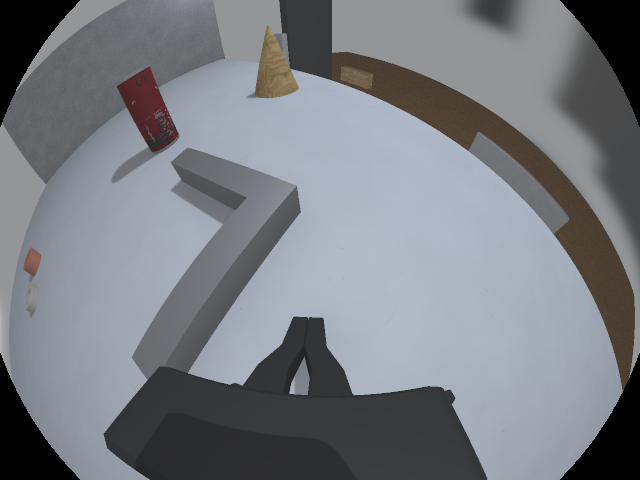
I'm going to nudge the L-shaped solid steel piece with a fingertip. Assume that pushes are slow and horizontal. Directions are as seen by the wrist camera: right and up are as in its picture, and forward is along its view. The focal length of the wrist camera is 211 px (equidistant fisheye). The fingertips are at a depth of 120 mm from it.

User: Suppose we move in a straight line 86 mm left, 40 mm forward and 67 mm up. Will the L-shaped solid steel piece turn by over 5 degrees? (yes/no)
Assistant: no
